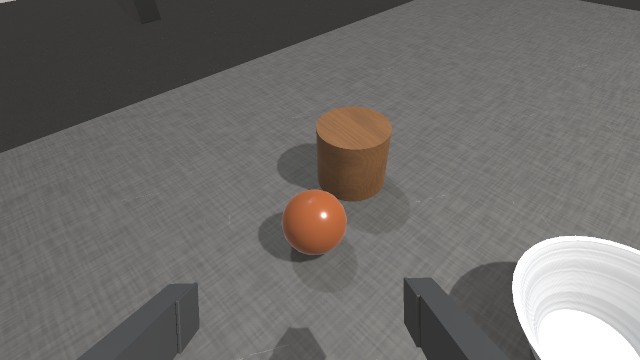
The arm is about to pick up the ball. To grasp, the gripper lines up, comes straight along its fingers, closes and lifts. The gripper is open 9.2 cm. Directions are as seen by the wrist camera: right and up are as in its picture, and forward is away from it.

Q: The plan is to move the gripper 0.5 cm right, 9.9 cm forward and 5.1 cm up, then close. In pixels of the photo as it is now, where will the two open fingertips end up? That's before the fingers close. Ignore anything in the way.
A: (254, 186) and (377, 183)

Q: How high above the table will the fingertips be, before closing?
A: 4.9 cm

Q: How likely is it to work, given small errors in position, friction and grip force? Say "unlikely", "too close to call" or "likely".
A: unlikely
